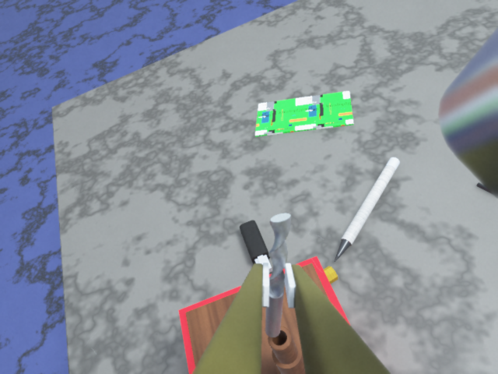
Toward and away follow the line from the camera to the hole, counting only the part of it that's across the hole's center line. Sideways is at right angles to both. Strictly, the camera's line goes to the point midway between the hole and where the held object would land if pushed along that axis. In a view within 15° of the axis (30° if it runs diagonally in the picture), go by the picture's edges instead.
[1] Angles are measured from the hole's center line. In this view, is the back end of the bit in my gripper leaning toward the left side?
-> No
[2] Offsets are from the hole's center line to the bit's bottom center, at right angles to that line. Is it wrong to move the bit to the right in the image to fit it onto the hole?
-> No
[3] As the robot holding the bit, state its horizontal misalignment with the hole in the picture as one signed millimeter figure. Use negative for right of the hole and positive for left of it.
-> +1.4 mm
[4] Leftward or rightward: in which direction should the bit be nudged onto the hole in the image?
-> Rightward
